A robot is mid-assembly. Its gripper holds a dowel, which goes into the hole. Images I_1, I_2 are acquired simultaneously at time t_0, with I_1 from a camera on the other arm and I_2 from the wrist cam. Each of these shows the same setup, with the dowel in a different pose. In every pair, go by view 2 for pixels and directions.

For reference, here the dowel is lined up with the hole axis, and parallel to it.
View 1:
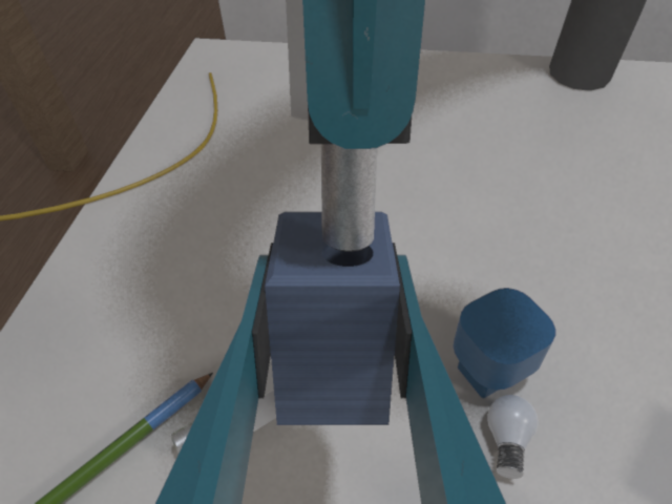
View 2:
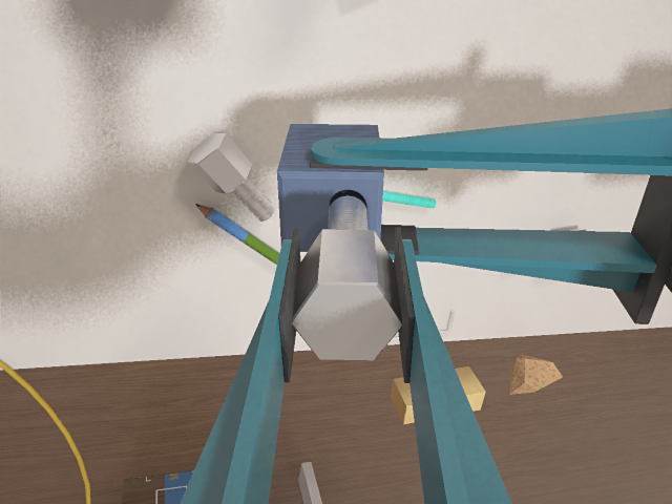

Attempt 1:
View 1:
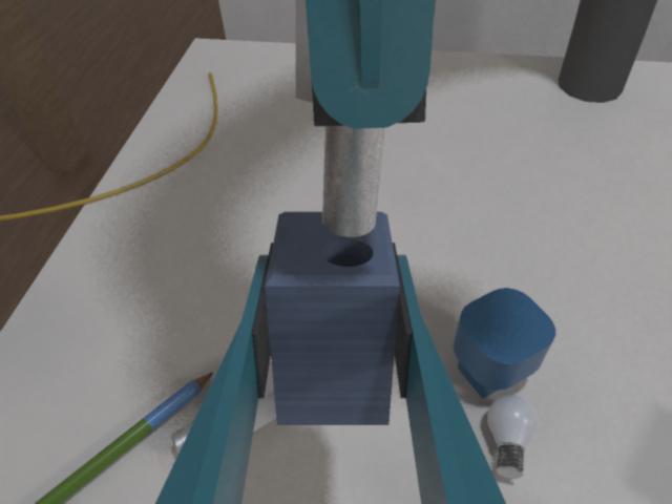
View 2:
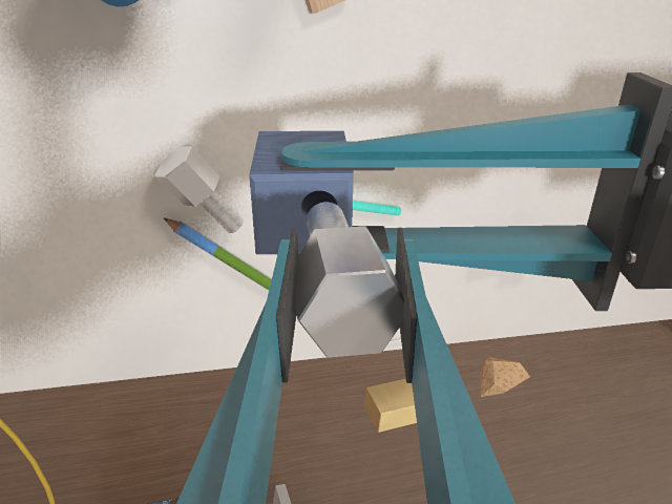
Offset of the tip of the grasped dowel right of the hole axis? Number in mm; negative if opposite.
+2
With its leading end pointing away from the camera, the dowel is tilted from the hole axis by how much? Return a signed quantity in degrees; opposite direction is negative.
+2

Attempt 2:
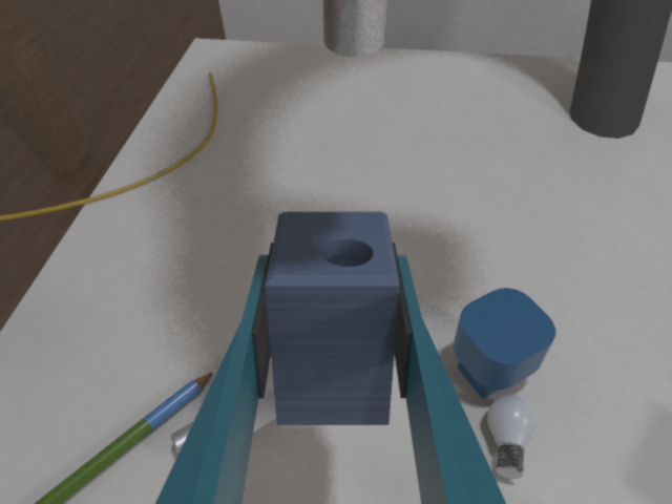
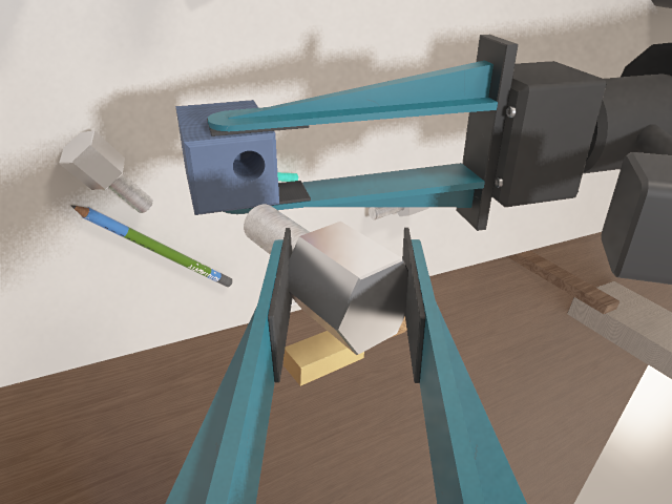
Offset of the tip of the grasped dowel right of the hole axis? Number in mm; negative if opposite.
-5

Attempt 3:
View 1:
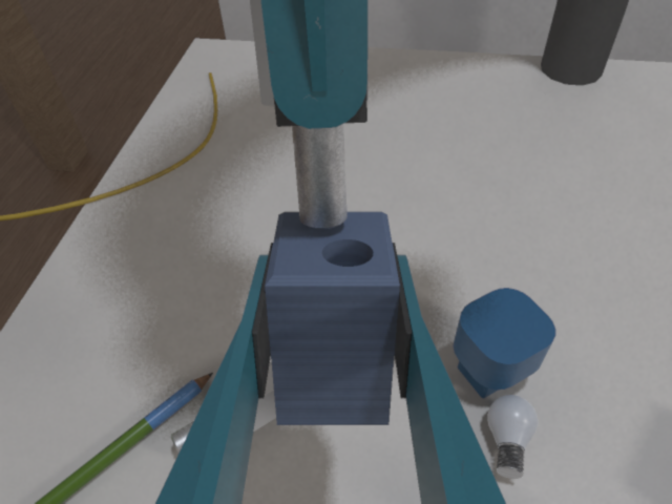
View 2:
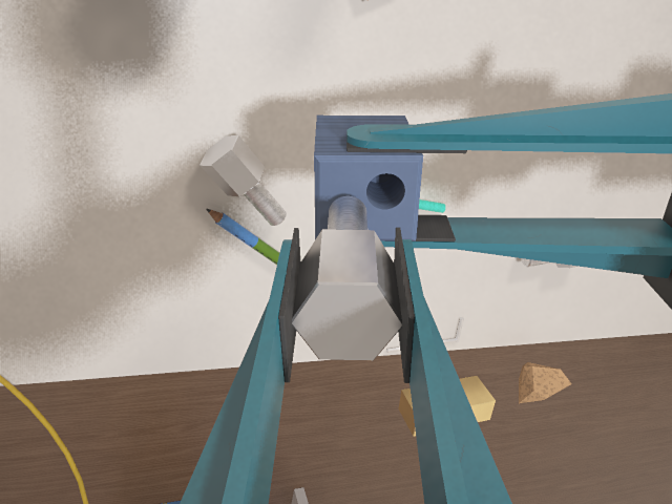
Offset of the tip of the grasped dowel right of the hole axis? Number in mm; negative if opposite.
-14
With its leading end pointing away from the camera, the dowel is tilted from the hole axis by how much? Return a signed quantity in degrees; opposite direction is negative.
-2

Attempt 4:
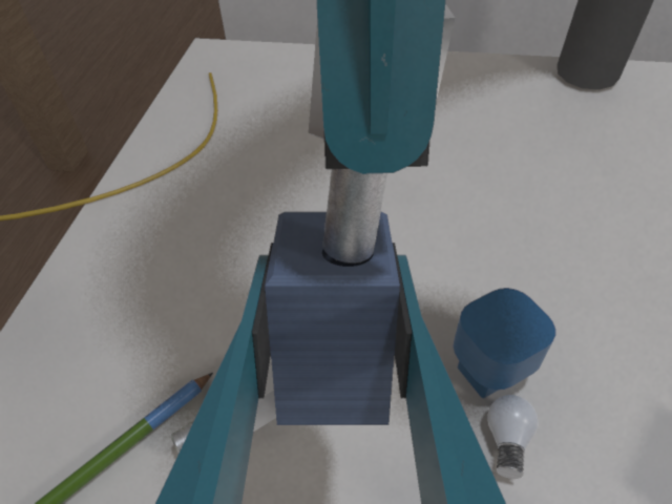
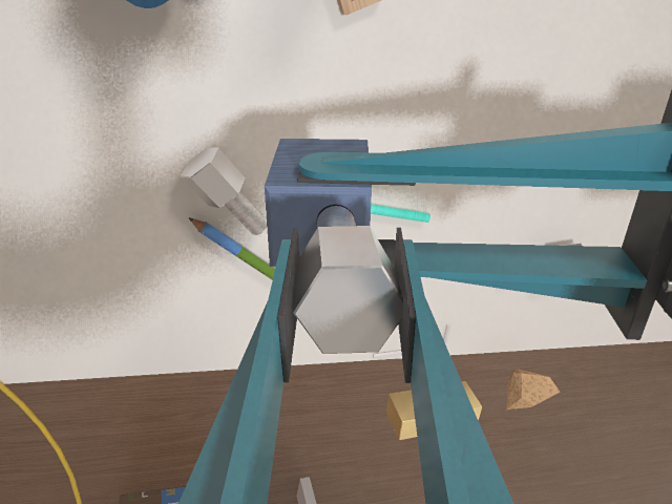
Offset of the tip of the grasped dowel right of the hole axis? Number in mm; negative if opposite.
0
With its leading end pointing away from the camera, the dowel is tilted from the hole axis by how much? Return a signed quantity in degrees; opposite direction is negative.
+6

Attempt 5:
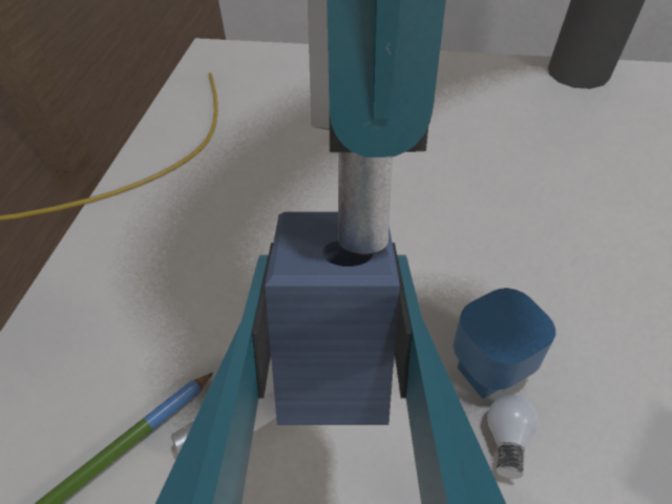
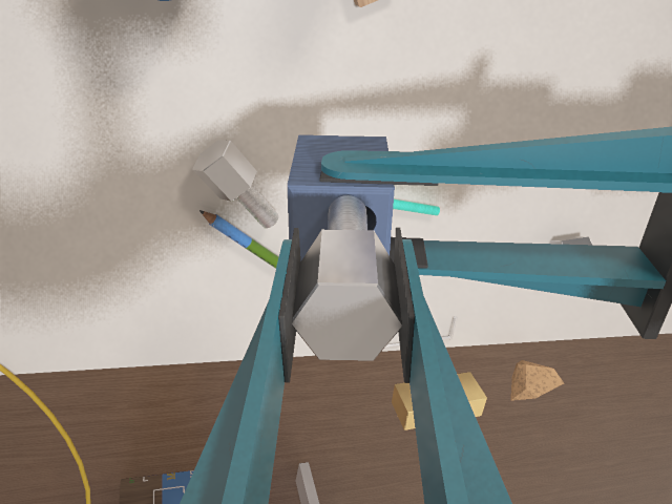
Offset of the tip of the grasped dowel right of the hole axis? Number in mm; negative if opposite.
-3
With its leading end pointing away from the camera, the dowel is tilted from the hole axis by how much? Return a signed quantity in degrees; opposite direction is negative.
0
